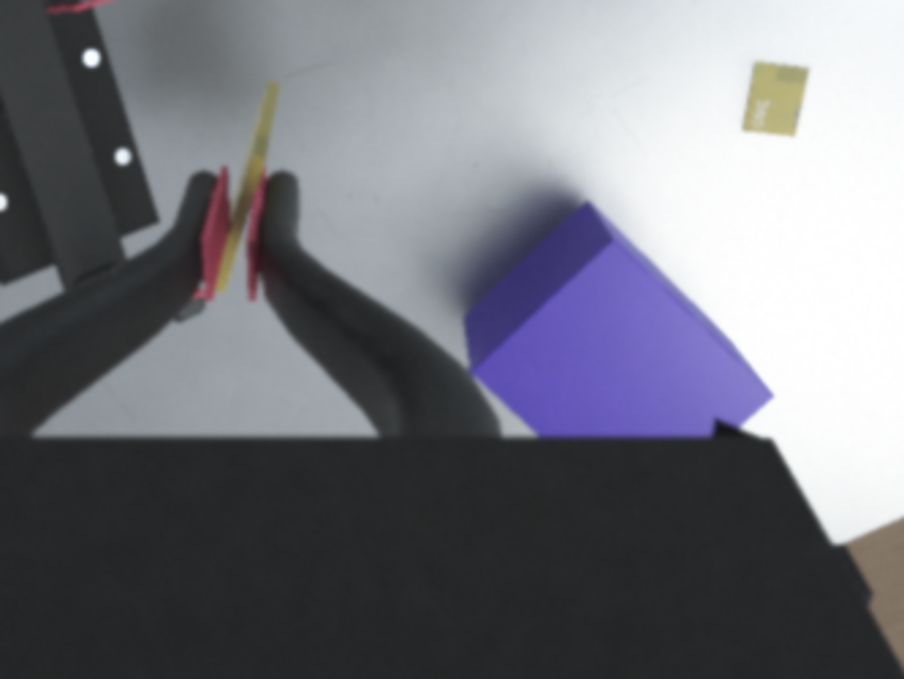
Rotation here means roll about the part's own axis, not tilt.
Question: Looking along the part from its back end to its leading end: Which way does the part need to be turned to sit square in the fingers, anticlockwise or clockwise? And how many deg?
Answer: anticlockwise, 17°
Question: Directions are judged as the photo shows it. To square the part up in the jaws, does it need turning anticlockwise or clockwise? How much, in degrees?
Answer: anticlockwise, 17°
